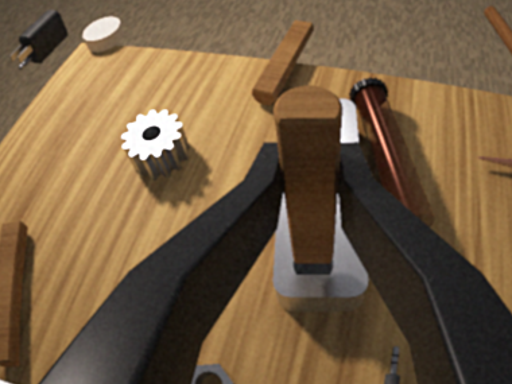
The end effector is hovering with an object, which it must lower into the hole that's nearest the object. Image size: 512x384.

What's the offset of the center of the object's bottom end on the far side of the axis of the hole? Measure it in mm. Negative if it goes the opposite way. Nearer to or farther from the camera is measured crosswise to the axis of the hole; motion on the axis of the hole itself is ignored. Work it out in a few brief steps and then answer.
Tip at [313, 253], hole at [313, 263]
Gap along the axis ≈ 11.5 mm
Pushed straight in, it lands at [313, 264]
Its miss has a component of 0.2 px towards the camera
Scale that way ≈ 2.04 px/mm
Offset = 0.2 / 2.04 = 0.1 mm
So: -0.1
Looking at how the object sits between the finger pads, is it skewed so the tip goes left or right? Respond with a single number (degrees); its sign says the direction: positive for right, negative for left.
0
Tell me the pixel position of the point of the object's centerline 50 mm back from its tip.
[310, 188]
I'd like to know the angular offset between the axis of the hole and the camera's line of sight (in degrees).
23 deg
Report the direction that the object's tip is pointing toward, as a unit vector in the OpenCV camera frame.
[0.01, 0.65, 0.76]
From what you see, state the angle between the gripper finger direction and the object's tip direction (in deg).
61 deg
